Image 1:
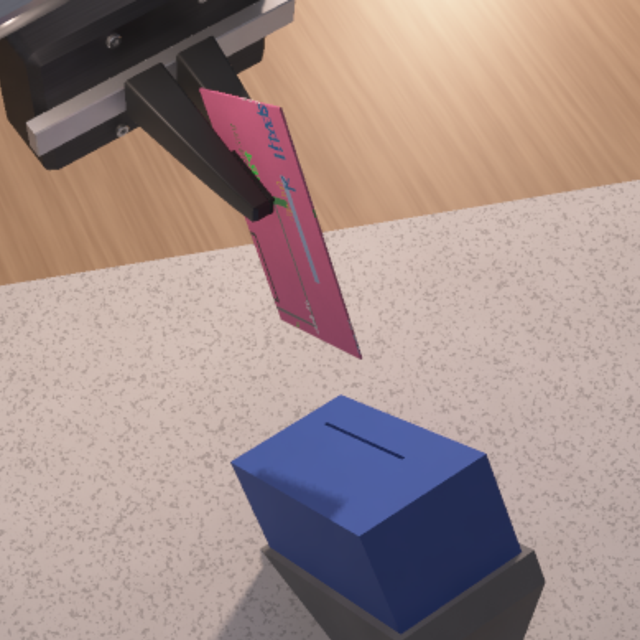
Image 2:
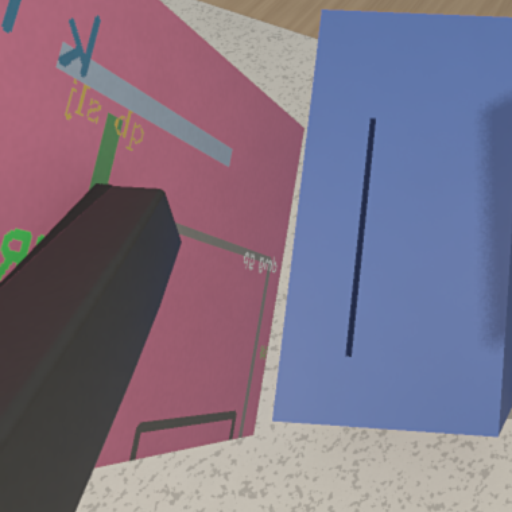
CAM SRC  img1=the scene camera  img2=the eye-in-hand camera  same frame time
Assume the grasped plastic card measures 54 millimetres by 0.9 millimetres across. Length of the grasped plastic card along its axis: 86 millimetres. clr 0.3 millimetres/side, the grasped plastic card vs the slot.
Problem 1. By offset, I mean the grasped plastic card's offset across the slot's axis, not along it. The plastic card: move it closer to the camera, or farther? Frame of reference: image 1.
Closer
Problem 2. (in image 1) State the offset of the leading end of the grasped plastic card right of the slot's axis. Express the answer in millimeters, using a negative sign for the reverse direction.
0
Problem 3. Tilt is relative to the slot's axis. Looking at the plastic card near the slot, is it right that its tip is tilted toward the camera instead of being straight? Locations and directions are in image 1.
No
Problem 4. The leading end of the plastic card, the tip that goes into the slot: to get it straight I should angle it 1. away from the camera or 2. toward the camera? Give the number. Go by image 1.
2
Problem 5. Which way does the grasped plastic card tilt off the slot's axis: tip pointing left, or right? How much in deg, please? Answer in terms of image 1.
Left, 3 deg
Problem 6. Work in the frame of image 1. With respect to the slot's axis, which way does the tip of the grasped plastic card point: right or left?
Left
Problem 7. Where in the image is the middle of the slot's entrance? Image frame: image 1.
(362, 440)
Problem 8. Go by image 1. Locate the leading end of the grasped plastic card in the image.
(320, 338)
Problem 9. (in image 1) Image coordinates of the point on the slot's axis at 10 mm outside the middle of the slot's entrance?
(352, 415)
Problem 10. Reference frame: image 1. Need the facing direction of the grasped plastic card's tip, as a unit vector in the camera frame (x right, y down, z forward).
[0.30, 0.79, 0.53]
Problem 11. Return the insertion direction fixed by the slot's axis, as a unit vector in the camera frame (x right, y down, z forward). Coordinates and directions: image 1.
[0.37, 0.82, 0.45]
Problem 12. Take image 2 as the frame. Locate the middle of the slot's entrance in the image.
(361, 233)
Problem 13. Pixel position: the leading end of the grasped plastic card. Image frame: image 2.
(278, 272)
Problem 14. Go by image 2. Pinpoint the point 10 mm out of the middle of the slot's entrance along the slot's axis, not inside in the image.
(348, 230)
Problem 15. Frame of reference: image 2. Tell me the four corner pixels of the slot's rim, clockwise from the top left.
(369, 121), (375, 121), (352, 352), (345, 352)
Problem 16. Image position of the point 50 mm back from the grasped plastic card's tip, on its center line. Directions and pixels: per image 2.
(101, 215)
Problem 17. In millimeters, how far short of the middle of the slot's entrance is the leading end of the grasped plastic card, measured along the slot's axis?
36 mm
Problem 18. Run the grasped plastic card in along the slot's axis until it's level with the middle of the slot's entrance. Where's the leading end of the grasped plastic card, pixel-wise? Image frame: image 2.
(342, 275)
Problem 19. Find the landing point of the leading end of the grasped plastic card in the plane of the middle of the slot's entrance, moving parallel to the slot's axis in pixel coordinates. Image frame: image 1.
(357, 429)
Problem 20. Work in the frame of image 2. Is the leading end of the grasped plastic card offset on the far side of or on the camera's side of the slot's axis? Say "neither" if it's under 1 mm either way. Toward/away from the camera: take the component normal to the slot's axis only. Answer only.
Far side
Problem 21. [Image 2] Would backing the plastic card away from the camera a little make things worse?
Yes
